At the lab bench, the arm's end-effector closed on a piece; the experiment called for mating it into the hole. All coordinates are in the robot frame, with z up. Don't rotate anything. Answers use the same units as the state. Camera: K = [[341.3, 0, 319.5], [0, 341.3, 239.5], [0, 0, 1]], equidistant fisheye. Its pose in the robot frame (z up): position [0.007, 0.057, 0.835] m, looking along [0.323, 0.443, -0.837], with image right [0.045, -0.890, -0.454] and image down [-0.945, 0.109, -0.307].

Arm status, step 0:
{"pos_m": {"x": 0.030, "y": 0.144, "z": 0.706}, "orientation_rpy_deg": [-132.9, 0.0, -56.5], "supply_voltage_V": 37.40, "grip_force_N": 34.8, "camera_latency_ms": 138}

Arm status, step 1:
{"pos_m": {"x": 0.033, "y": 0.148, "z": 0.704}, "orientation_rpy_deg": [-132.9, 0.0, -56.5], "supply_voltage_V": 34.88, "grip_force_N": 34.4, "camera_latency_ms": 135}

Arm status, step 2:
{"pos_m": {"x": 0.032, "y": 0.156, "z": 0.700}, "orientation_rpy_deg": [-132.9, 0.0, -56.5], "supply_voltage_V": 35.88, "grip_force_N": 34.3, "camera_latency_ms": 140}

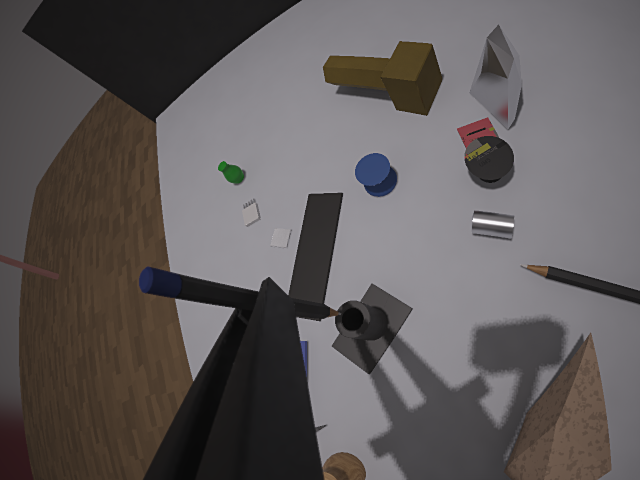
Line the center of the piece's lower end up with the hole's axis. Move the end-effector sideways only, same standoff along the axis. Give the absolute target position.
{"x": 0.029, "y": 0.151, "z": 0.700}
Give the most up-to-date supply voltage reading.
35.88 V
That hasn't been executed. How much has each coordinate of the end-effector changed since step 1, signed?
{"x": -0.001, "y": 0.008, "z": -0.004}
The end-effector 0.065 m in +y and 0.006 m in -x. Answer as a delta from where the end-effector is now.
{"x": -0.006, "y": 0.065, "z": 0.000}
